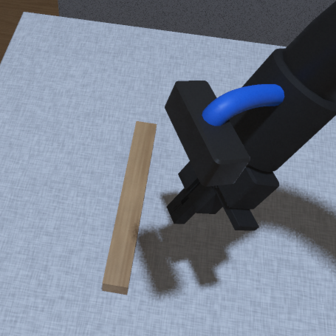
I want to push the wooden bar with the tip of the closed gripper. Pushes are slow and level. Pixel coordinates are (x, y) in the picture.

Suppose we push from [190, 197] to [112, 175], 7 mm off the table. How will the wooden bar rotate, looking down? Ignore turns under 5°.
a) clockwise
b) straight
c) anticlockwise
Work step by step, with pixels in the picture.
In the picture, it goes mostly left.
The center of mass is at [132, 199].
The push's line passes above the center of mass.
Pushing left, above the center of mass, turns it counterclockwise.
Answer: c
